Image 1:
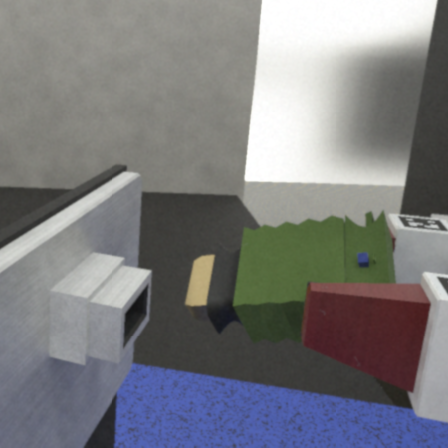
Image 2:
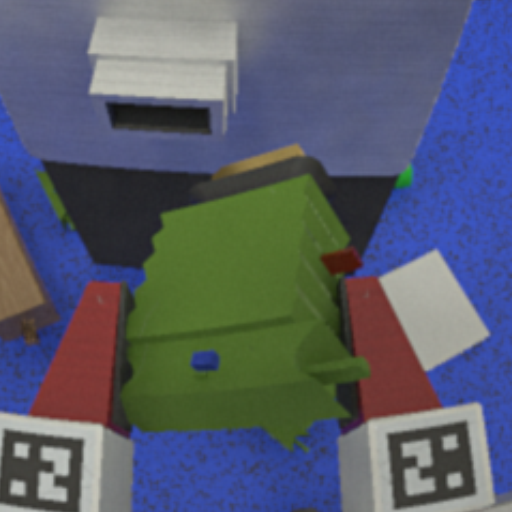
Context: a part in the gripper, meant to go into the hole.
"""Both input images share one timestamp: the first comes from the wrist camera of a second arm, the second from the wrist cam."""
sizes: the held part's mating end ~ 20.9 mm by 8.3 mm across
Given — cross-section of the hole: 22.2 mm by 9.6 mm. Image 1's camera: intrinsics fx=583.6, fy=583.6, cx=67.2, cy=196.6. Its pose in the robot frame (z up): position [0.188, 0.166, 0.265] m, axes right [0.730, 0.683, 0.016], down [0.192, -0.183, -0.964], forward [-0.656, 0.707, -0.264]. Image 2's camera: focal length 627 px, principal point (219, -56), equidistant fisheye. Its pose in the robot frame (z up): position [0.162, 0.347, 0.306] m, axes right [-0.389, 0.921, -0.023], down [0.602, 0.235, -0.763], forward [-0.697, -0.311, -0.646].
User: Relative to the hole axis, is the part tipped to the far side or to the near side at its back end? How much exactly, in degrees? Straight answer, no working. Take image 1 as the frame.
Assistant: near side, 14 degrees
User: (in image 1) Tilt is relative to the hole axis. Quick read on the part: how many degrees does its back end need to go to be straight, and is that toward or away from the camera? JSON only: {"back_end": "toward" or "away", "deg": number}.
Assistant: {"back_end": "away", "deg": 14}
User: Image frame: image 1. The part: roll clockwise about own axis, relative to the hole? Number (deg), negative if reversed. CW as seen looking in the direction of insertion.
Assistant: -30
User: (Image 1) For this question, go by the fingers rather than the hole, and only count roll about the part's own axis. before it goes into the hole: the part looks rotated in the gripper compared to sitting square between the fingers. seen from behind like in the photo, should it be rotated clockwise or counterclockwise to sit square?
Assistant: clockwise
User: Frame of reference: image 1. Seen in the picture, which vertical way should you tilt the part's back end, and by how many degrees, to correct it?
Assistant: Down, 14°
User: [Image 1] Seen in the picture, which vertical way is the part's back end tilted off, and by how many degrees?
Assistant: Up, 14°
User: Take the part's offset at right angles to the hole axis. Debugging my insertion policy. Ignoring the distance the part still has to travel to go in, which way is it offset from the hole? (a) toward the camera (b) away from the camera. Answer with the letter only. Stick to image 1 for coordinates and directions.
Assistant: b
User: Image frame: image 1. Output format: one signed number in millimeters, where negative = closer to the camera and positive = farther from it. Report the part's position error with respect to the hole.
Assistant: 22.1
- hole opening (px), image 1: (136, 314)
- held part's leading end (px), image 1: (193, 288)
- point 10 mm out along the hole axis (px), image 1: (168, 321)
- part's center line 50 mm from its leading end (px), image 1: (357, 275)
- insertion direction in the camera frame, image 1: [-0.91, -0.12, 0.39]
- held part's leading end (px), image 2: (266, 167)
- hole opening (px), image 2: (158, 118)
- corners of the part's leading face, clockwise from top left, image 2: (221, 166), (297, 143), (311, 167), (237, 188)
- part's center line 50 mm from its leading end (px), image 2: (227, 365)
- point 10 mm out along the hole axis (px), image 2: (153, 155)
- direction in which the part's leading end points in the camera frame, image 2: [0.17, -0.37, 0.91]
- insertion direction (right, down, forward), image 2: [0.06, -0.65, 0.76]
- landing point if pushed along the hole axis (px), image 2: (267, 121)
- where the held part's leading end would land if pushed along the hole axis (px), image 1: (158, 282)
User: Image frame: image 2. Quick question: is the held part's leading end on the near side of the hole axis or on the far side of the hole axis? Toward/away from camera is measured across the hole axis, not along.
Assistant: near side
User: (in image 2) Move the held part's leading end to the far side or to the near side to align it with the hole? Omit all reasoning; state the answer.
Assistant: far side
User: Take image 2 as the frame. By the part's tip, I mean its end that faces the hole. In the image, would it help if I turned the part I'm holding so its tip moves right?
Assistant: No
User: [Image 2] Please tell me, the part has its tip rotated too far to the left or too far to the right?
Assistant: Too far to the right.
